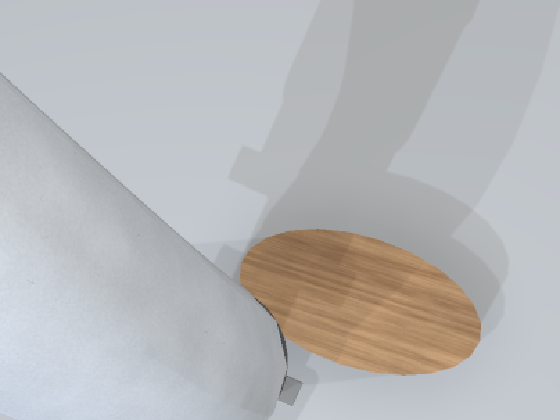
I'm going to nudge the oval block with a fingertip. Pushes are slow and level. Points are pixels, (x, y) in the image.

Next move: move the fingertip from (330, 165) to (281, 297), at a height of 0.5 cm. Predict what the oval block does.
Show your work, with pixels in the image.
In the image, it goes mostly down.
The center of mass is at (359, 302).
The push's line passes left of the center of mass.
Pushing down, left of the center of mass, turns it counterclockwise.
Answer: It slides, and turns counterclockwise by about 35° (seen from above).
